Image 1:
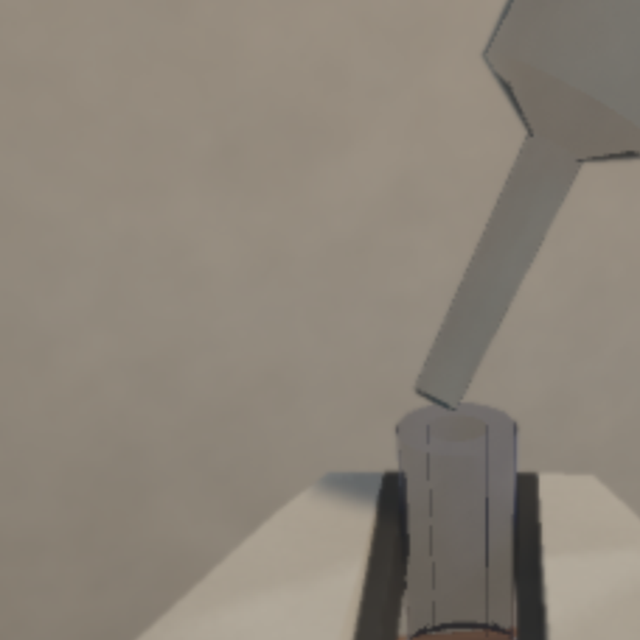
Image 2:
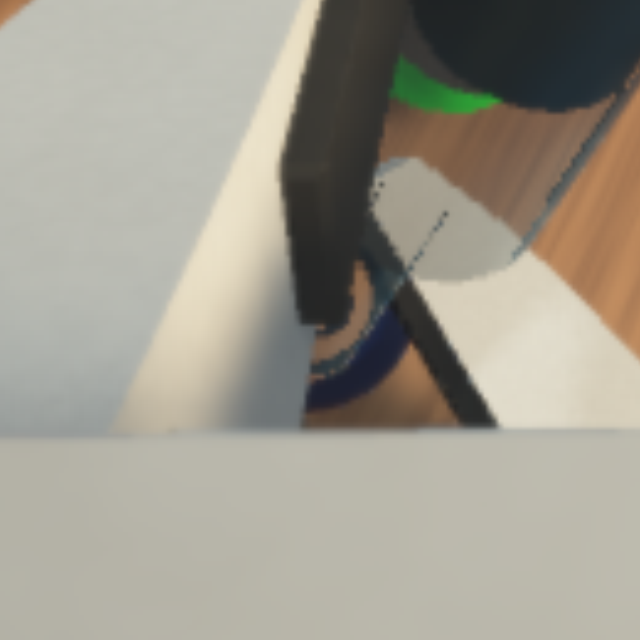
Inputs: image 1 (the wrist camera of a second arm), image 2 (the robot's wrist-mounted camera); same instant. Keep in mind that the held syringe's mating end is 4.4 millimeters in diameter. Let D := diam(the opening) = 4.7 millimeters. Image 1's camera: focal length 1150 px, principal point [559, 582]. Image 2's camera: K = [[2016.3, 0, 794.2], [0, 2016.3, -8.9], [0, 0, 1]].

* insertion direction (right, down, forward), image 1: [-0.03, 0.83, 0.56]
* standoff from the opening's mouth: 3.7 mm
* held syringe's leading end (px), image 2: [322, 352]
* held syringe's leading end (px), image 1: [434, 400]
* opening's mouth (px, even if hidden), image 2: [319, 303]
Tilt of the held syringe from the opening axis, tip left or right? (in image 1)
left
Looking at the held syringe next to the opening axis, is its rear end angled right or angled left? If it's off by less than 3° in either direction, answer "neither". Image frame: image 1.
right
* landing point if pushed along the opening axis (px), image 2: [320, 351]
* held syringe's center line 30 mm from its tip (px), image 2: [469, 106]
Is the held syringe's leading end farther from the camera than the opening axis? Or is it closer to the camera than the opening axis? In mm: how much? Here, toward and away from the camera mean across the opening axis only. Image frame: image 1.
closer, 2.8 mm
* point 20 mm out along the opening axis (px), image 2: [330, 306]
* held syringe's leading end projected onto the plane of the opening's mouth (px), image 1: [435, 444]
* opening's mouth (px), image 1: [457, 428]
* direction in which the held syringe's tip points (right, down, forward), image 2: [-0.43, 0.58, 0.69]
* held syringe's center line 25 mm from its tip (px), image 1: [588, 79]
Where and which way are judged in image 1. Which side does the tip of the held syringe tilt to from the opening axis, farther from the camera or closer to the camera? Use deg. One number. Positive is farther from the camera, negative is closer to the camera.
-18
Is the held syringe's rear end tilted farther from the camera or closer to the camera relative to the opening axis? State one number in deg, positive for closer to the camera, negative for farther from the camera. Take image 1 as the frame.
-18
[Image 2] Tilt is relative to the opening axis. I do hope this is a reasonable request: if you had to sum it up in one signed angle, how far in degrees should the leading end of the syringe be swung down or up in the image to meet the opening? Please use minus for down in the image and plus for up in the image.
+29°
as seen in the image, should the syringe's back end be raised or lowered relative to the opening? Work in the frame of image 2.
it should be lowered.
